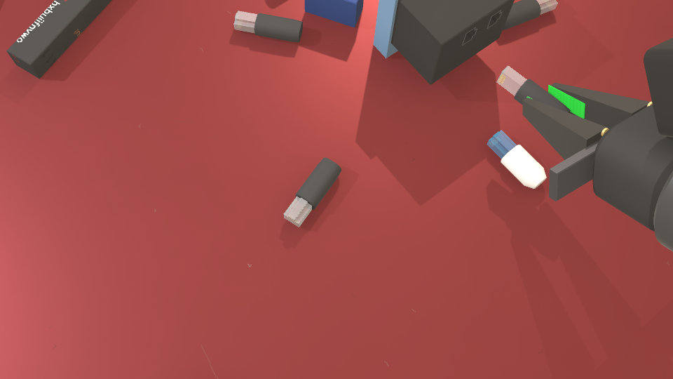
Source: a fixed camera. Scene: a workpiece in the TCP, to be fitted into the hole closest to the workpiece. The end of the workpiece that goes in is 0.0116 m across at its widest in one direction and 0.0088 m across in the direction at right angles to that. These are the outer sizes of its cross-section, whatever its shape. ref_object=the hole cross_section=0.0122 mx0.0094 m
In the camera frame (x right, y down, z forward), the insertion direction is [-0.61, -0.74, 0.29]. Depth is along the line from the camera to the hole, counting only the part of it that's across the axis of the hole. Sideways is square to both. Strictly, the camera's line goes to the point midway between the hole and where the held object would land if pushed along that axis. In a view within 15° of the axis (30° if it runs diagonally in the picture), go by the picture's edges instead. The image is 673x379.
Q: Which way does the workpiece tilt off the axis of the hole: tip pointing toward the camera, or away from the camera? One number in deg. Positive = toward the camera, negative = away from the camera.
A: +6

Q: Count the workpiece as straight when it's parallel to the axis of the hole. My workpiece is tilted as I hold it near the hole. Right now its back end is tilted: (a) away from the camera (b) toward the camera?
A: a

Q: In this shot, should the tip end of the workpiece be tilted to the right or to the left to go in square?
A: It should be tilted to the right.

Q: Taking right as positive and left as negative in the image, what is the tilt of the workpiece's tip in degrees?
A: -8°

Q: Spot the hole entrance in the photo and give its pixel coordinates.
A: (468, 36)

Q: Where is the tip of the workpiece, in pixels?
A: (502, 73)

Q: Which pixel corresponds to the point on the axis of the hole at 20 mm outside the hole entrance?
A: (490, 58)

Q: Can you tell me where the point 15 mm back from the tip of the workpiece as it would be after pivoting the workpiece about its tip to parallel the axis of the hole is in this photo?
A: (518, 90)

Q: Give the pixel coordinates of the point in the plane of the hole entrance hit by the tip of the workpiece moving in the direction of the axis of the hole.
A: (467, 39)
